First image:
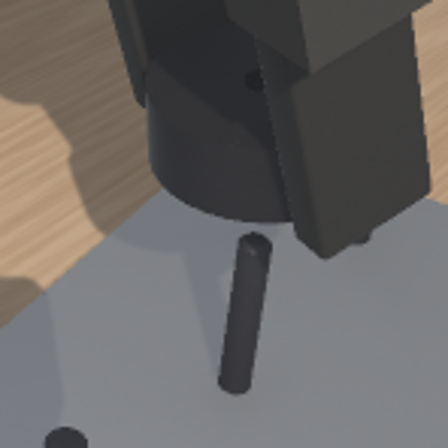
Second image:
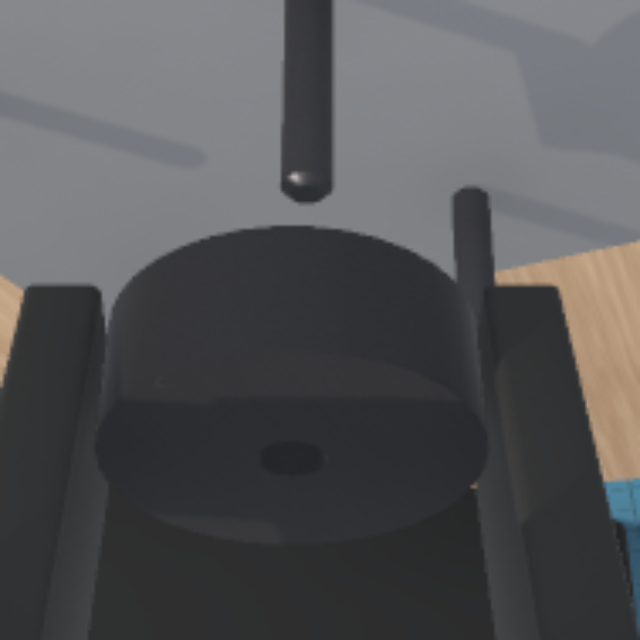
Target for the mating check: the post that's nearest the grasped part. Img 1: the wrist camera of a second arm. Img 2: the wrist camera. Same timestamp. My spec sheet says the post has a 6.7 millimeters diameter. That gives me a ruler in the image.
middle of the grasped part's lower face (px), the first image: (262, 152)
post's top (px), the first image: (256, 238)
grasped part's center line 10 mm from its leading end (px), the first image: (263, 106)
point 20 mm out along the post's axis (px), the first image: (269, 151)
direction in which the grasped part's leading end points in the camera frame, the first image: [0.07, 0.88, 0.48]
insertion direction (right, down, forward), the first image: [-0.05, 0.90, 0.43]
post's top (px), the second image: (306, 194)
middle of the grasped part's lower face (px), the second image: (292, 338)
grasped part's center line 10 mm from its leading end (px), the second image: (291, 414)
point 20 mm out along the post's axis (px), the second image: (304, 338)
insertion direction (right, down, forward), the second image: [0.02, -0.85, 0.52]
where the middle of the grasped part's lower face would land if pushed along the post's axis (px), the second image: (295, 182)
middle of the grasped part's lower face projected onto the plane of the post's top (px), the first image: (248, 246)

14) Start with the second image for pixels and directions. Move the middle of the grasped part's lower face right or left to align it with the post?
right

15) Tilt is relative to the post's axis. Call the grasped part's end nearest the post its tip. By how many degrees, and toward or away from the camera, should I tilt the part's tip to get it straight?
7.7 degrees, toward the camera.

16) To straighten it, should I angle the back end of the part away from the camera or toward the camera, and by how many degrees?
Away from the camera, 7.7 degrees

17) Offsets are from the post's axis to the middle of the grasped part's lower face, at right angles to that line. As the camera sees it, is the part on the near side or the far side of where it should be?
the near side

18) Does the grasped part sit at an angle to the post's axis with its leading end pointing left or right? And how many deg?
left, 0.9°

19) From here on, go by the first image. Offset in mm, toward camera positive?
3 mm

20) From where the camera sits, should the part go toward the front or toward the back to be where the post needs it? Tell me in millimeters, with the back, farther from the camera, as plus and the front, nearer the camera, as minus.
+3 mm
